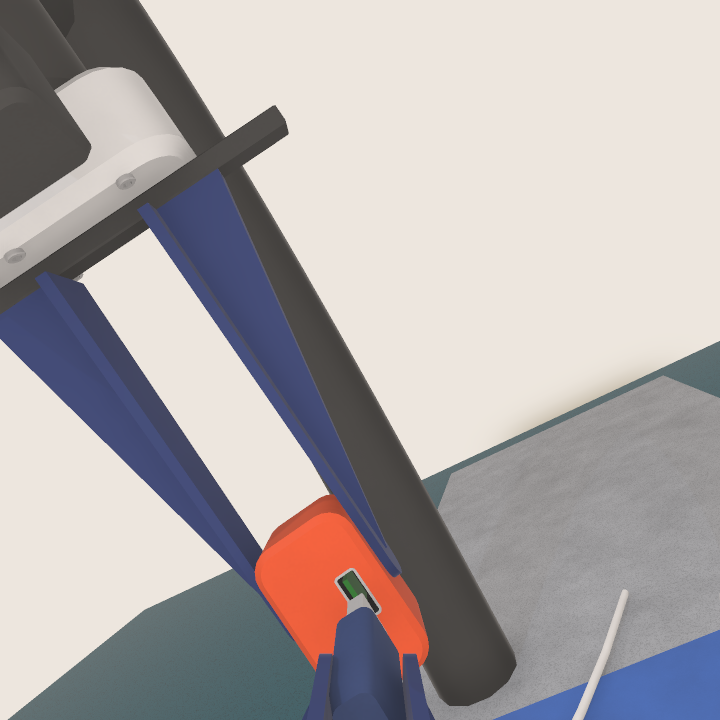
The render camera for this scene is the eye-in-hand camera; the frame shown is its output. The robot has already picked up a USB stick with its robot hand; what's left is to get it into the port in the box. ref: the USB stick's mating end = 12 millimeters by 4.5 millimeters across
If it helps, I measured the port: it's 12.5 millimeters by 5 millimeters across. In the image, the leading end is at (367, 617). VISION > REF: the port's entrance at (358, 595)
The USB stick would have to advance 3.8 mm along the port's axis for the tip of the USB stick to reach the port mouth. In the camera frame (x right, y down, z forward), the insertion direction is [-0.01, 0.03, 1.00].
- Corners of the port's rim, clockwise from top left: (336, 580), (352, 569), (379, 609), (363, 621)
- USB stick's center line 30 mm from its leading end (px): (368, 686)
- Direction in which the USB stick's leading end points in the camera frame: [0.01, 0.02, 1.00]
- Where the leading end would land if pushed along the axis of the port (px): (367, 611)
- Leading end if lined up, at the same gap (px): (358, 601)

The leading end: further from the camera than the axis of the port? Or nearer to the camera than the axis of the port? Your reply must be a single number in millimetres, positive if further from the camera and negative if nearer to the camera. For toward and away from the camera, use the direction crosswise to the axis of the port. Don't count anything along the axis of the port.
4.1

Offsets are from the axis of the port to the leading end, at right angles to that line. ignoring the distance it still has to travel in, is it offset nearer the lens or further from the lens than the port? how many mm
further from the lens, 4.1 mm

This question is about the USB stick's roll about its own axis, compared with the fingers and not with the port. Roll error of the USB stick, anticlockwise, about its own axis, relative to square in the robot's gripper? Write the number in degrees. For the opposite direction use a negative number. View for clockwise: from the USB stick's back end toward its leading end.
32

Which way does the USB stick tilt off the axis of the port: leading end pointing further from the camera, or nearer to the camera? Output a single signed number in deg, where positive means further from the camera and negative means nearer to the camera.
0

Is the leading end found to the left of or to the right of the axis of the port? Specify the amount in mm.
Right, 2.2 mm

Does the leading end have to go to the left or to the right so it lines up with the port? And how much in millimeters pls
Left, 2.2 mm

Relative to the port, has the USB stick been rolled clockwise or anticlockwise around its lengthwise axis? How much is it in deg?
Clockwise, 2°

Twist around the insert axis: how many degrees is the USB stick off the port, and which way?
2°, clockwise
